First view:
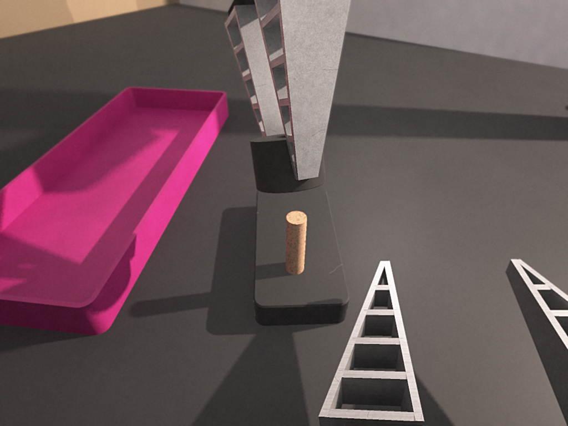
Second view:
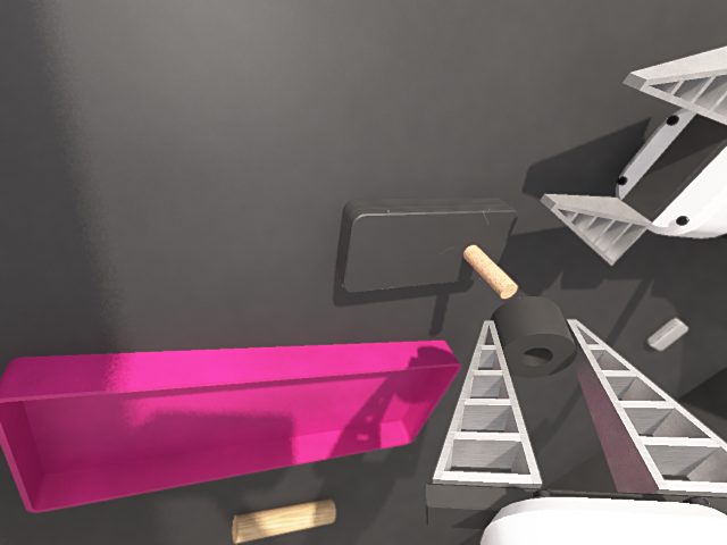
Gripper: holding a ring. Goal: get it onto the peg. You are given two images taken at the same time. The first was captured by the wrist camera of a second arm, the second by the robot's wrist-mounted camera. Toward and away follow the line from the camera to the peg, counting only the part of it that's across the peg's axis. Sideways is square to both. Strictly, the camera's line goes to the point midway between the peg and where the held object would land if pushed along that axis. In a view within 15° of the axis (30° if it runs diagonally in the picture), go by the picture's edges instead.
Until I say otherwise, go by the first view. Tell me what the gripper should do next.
Tilt the ring's rear end 8° right and 23° toward the camera, pivoting on its leading end. Move the ring 2.8 mm right and 2.6 mm toward the camera. Then slide it straight on.
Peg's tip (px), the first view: (296, 217)
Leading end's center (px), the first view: (290, 184)
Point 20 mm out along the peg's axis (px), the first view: (297, 179)
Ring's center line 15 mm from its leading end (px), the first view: (286, 148)
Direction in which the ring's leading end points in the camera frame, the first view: [0.11, 0.95, 0.29]
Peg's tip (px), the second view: (509, 291)
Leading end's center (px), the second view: (524, 319)
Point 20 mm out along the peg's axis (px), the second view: (538, 321)
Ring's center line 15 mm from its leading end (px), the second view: (533, 347)
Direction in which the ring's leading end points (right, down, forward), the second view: [0.08, -0.66, 0.75]
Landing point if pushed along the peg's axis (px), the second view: (502, 296)
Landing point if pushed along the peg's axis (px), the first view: (290, 213)
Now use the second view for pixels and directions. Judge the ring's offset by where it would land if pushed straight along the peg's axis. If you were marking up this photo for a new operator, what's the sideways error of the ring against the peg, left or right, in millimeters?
Left, 3.8 mm
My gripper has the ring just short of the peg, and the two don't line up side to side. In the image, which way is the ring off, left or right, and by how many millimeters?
Left, 3.8 mm
